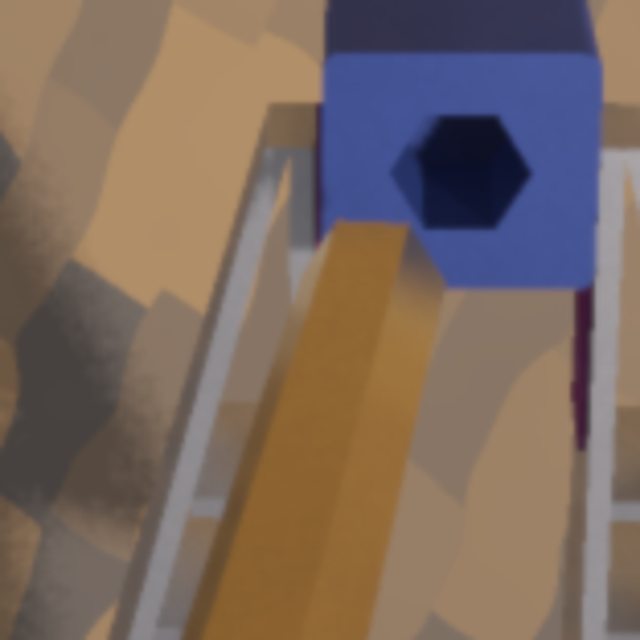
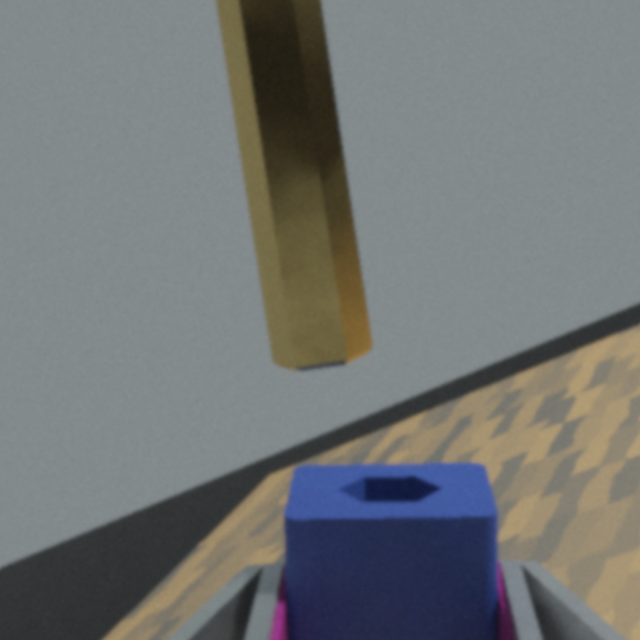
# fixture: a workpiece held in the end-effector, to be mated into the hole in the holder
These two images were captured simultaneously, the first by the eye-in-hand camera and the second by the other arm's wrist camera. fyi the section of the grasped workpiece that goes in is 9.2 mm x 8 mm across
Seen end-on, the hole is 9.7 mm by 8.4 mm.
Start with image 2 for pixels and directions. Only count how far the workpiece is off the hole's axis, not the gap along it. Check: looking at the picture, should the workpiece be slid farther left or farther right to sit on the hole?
Farther right
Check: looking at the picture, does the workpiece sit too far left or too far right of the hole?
Too far left
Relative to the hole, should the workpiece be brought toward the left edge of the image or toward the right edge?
It should be brought toward the right edge.
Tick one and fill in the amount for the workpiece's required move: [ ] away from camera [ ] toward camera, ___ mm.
Away from camera, 1 mm
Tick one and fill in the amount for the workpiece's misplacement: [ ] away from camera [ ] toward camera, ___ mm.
Toward camera, 1 mm
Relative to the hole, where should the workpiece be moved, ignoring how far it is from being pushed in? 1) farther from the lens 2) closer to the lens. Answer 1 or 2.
1
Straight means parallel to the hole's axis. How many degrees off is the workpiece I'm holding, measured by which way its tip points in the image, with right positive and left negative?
7°
